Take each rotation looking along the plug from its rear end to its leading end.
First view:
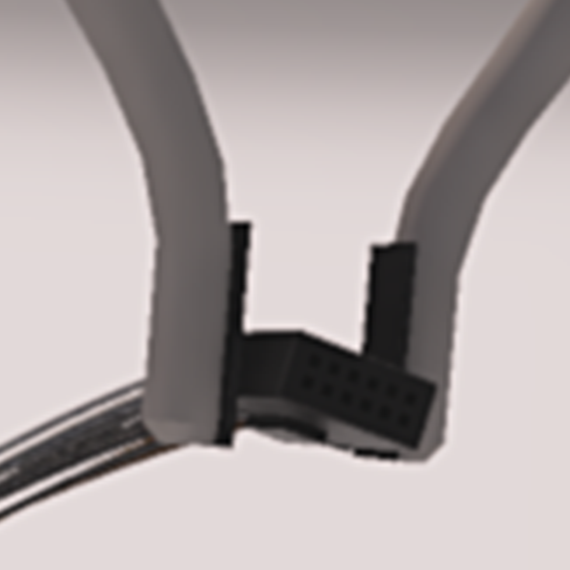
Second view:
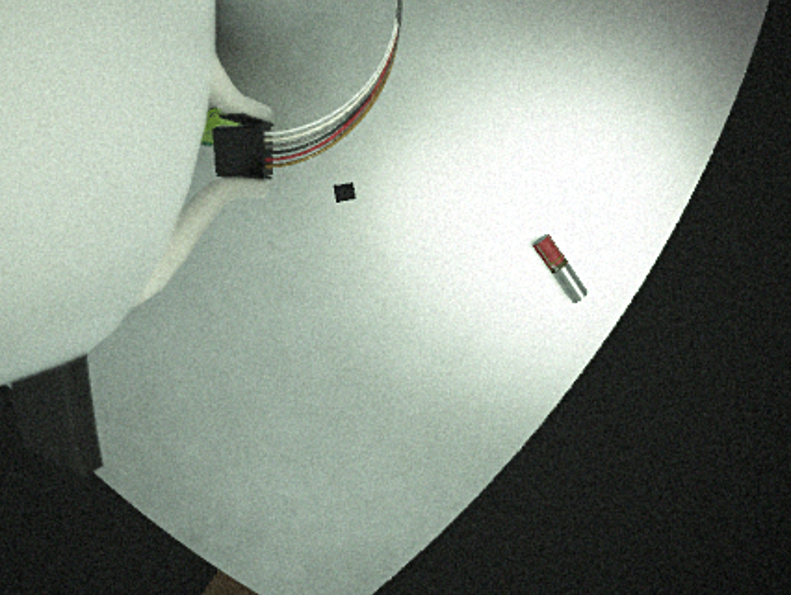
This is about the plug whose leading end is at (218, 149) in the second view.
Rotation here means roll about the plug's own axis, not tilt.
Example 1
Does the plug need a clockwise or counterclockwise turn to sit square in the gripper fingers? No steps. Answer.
clockwise
